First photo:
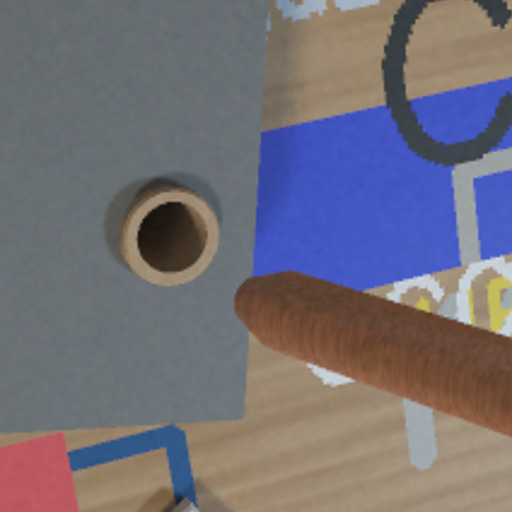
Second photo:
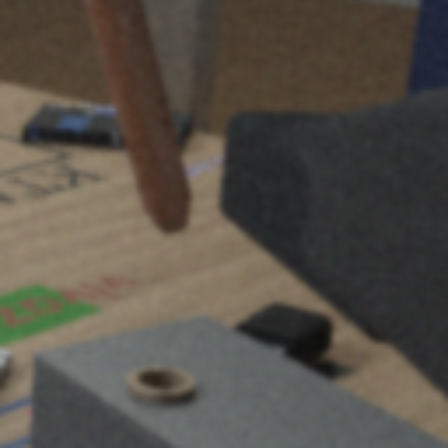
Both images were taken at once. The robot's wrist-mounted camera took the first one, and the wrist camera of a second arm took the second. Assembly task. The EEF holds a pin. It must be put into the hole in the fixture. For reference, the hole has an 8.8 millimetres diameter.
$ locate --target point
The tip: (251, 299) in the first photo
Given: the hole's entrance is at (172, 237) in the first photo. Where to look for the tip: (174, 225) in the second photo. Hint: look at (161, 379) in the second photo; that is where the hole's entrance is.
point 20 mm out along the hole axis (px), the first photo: (224, 278)
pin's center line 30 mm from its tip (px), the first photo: (470, 373)
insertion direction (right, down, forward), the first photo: [-0.30, -0.29, 0.91]
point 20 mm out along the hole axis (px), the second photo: (170, 274)
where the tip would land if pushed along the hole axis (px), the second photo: (161, 379)
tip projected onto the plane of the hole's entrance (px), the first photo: (173, 237)

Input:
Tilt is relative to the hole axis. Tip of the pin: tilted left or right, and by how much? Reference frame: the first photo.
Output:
Left by 21°

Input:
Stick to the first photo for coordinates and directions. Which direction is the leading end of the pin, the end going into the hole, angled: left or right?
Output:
left
